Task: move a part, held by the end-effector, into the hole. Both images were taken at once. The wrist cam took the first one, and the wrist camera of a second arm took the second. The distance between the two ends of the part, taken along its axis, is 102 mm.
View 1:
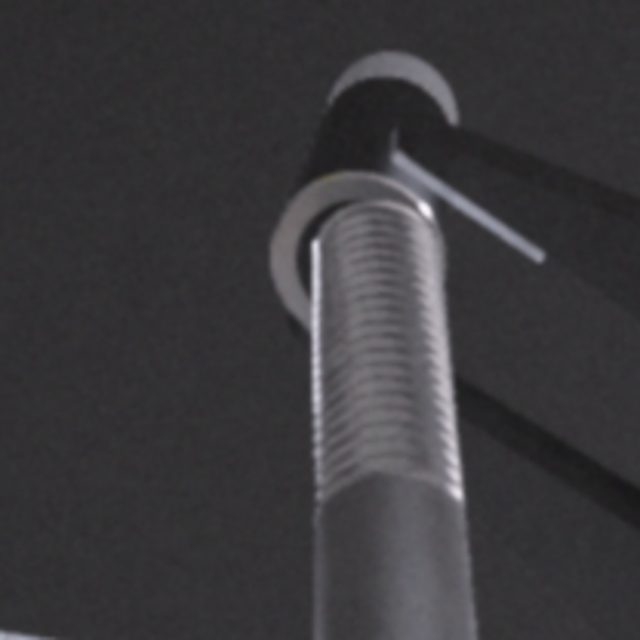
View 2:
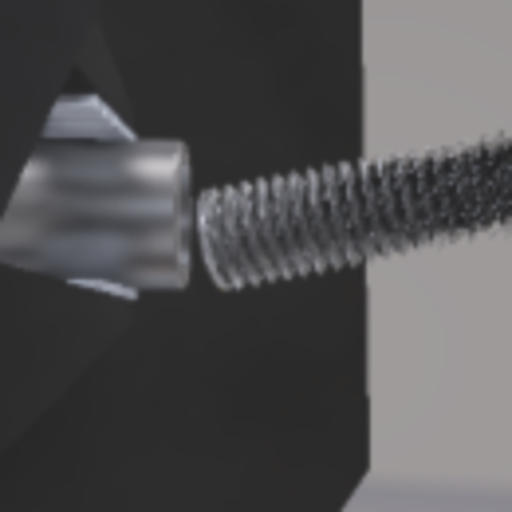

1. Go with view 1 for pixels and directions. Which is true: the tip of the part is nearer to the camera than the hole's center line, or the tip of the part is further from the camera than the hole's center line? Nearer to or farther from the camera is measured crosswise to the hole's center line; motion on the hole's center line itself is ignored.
Nearer
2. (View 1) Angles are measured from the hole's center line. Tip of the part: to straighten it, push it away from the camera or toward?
Away
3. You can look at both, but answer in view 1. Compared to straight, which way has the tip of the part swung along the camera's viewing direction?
Toward the camera
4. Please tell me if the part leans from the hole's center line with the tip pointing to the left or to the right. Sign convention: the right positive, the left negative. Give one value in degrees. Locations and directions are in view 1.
-8
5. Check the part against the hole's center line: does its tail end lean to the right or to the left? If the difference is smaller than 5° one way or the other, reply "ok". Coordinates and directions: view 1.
Right
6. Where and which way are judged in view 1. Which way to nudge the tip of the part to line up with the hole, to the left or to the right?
Left
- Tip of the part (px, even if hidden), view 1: [377, 252]
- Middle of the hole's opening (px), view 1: [357, 263]
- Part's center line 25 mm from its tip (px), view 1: [382, 373]
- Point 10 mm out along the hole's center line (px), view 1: [351, 287]
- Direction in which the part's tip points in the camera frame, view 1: [-0.06, -0.75, 0.66]
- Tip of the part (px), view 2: [213, 241]
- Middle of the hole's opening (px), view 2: [184, 216]
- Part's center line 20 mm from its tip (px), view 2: [340, 216]
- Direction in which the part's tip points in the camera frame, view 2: [-0.97, 0.17, 0.16]
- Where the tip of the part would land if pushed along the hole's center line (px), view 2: [183, 240]
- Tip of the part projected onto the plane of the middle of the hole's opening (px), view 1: [379, 242]
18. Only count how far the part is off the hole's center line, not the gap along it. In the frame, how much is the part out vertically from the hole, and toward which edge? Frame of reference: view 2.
3.7 mm, toward the bottom edge
